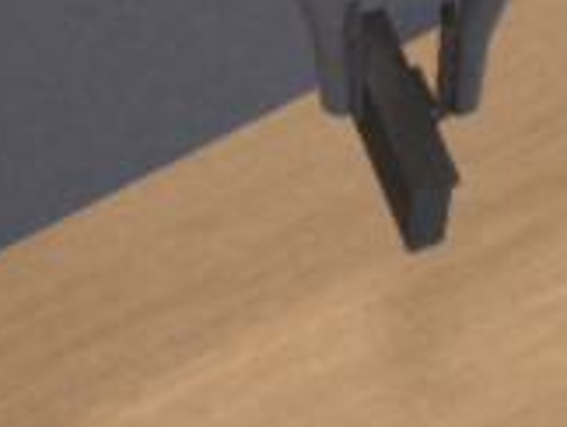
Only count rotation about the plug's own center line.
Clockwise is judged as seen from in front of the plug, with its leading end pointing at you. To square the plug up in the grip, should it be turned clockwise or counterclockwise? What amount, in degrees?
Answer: Counterclockwise, 21°
